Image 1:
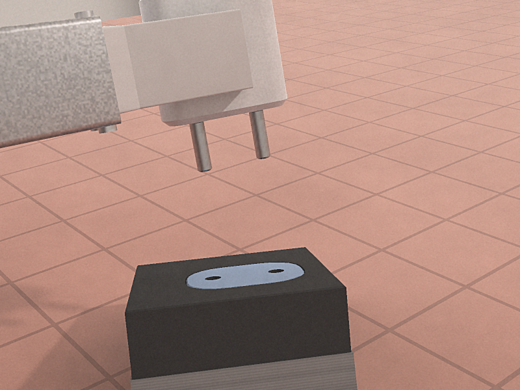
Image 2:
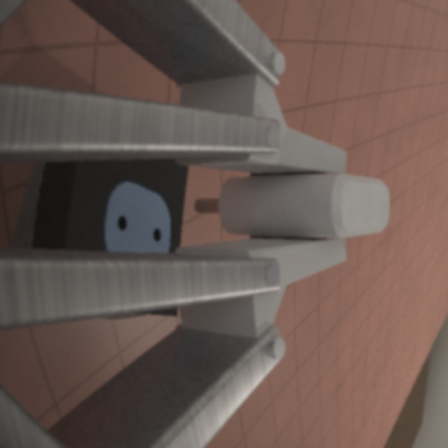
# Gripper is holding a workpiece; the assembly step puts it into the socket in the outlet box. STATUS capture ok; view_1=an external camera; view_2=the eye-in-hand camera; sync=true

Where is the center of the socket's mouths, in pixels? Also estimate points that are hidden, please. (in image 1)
(244, 274)
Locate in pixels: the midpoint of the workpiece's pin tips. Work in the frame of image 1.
(234, 164)
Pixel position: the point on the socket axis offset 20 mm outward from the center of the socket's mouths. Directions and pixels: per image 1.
(238, 208)
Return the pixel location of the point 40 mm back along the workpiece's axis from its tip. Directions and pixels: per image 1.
(211, 30)
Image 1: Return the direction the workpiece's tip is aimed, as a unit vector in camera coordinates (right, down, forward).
[0.16, 0.97, 0.18]
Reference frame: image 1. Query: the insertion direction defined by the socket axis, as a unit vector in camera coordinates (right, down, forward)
[0.09, 0.99, 0.11]
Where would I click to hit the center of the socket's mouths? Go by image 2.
(140, 229)
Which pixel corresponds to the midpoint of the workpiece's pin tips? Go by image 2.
(216, 205)
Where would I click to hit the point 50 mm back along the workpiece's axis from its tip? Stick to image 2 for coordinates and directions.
(358, 205)
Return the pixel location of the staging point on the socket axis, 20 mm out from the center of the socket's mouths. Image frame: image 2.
(183, 227)
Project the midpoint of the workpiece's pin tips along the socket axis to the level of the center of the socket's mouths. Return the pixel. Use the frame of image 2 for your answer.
(143, 209)
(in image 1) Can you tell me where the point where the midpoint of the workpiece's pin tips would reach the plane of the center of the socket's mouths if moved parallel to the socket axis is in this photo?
(244, 269)
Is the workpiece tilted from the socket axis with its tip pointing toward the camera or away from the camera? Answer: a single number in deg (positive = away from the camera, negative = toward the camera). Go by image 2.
6
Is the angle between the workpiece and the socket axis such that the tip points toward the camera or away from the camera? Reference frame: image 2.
Away
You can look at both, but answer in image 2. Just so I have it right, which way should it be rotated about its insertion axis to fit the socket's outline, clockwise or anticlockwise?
Clockwise
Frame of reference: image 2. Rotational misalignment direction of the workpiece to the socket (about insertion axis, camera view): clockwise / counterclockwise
counterclockwise
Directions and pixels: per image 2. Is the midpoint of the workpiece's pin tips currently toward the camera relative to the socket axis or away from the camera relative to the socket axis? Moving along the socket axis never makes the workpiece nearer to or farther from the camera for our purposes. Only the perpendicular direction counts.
Away
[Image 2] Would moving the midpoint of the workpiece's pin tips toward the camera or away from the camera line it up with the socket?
Toward
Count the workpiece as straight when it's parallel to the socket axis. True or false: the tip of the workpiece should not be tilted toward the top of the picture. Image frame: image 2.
True
